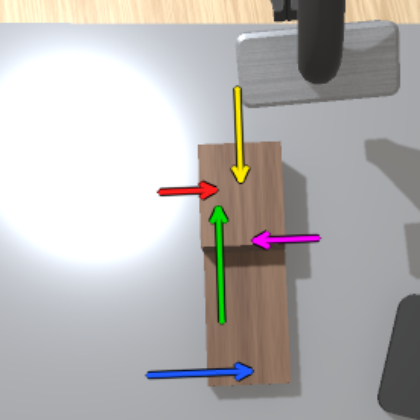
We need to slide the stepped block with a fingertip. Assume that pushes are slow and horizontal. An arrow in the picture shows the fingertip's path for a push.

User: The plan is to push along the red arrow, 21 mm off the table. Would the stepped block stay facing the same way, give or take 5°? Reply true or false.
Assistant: false

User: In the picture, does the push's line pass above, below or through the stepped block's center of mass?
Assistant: Above it
